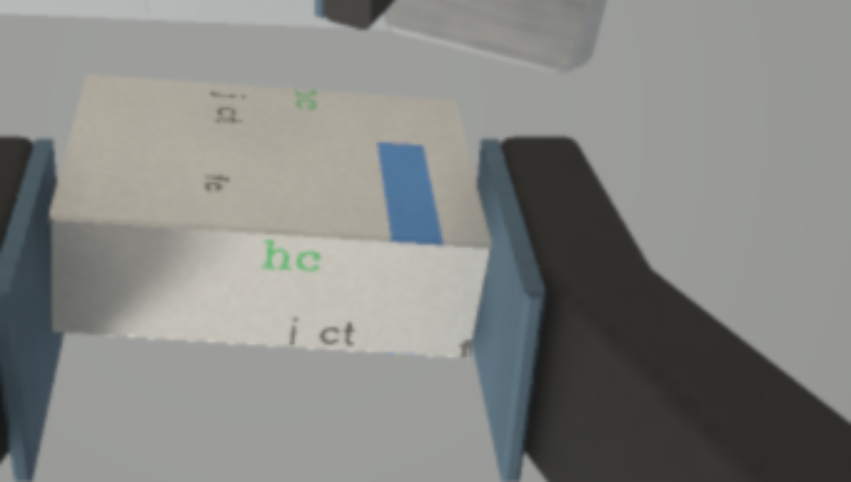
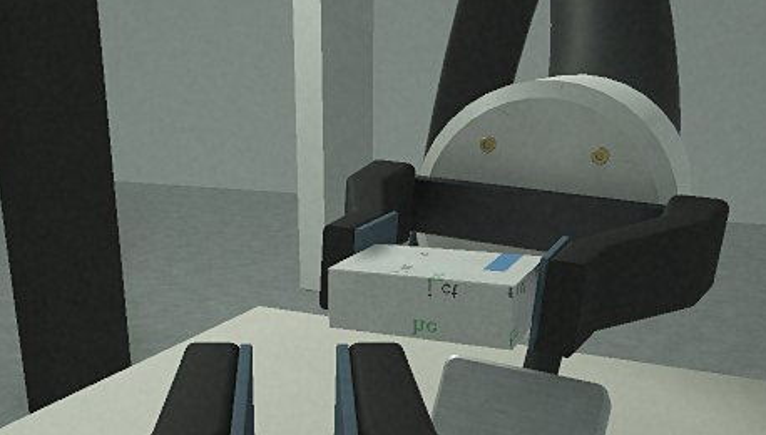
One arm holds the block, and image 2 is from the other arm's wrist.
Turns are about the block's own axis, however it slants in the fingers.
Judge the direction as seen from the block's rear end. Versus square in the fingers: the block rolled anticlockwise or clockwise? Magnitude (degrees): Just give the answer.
5° clockwise
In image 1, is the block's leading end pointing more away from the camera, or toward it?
Away
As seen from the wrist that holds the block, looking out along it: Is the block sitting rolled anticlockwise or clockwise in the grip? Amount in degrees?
5° clockwise
